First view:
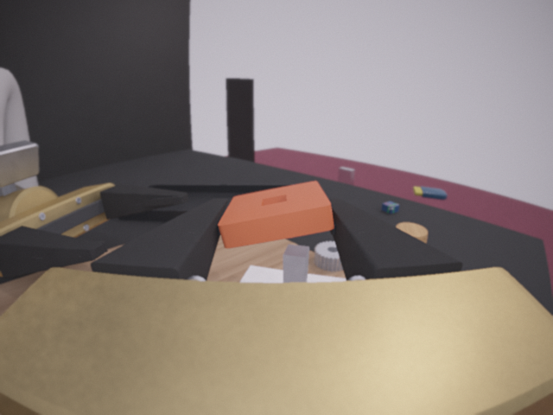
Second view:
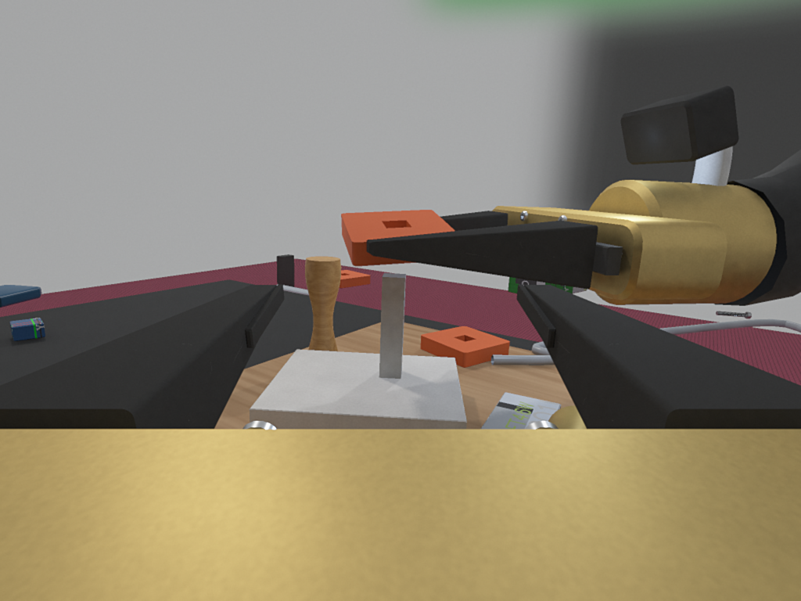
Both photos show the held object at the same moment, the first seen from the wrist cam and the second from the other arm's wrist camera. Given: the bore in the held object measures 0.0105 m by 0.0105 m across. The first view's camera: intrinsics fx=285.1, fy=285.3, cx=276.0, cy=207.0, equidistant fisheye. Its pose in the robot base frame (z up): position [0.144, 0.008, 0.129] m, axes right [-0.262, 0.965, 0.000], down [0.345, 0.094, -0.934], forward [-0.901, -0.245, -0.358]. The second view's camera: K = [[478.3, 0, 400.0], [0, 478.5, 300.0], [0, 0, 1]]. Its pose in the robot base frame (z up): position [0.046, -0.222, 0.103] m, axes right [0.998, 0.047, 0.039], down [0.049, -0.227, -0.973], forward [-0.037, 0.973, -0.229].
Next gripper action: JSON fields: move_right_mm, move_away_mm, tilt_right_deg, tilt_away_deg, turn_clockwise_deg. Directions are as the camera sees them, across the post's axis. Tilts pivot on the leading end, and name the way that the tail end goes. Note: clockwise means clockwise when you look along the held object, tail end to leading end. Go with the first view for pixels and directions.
{"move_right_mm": 8.2, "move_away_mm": -1.0, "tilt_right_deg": 11, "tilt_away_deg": -4, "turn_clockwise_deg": 15}
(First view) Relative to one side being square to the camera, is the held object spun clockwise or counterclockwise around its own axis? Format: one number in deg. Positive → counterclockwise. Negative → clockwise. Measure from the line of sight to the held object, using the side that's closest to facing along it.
-3.9
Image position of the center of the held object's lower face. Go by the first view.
(278, 220)
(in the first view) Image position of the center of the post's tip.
(296, 250)
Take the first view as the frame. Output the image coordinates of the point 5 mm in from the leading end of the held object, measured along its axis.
(276, 210)
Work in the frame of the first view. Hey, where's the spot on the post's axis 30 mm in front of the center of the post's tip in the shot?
(298, 186)
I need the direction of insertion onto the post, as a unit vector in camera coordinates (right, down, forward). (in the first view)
[0.00, 0.93, 0.36]
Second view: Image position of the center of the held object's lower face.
(396, 246)
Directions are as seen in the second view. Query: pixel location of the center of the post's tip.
(394, 275)
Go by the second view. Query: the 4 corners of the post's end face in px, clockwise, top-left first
(384, 272), (405, 274), (405, 277), (382, 276)
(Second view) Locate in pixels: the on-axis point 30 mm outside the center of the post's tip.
(396, 206)
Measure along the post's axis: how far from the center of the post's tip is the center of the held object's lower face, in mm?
13.9 mm
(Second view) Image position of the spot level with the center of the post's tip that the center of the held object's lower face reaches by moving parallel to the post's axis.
(395, 278)
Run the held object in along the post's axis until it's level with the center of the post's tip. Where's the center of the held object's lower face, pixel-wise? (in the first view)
(278, 249)
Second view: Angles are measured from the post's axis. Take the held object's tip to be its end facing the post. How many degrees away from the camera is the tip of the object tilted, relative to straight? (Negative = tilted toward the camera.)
11.9°
